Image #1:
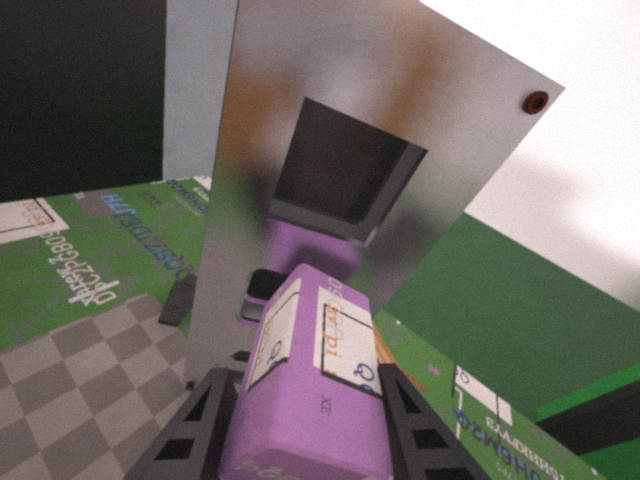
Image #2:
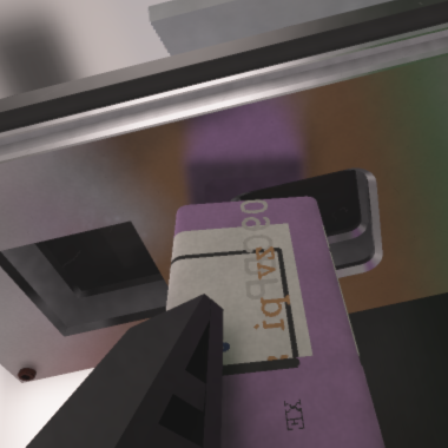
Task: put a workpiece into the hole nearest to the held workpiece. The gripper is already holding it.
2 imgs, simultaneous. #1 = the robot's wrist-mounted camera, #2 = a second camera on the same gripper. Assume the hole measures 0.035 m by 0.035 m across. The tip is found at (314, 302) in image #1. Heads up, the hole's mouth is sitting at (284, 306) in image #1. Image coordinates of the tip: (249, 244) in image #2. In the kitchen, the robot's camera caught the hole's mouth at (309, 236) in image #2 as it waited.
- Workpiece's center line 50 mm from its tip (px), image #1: (300, 466)
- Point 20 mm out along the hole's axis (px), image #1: (280, 349)
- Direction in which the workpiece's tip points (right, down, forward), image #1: [0.07, -0.57, 0.82]
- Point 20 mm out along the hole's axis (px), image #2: (324, 298)
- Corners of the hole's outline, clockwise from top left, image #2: (228, 202), (368, 169), (377, 265), (260, 291)
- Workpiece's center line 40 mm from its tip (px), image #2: (264, 433)
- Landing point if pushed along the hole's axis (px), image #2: (248, 225)
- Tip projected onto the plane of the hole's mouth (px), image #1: (314, 289)

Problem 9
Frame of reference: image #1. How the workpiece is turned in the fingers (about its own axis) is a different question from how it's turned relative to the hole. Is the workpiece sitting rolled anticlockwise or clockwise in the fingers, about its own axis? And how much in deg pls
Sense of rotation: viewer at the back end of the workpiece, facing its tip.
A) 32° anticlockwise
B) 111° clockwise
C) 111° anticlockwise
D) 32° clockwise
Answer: D

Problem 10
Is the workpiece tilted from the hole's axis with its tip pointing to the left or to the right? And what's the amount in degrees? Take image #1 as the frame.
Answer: Right, 5°

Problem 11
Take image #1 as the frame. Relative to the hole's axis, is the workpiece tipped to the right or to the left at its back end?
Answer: Left

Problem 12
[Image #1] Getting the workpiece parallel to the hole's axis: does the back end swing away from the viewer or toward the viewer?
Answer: Away

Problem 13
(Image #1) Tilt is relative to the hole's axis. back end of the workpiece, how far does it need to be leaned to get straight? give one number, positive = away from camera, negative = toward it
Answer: +2°

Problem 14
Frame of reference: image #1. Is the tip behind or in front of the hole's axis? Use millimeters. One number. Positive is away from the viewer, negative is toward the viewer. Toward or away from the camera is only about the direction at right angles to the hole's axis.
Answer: -11.3

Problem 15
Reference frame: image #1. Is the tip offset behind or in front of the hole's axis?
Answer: In front

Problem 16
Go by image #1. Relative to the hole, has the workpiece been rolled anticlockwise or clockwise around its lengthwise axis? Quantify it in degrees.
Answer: Clockwise, 12°
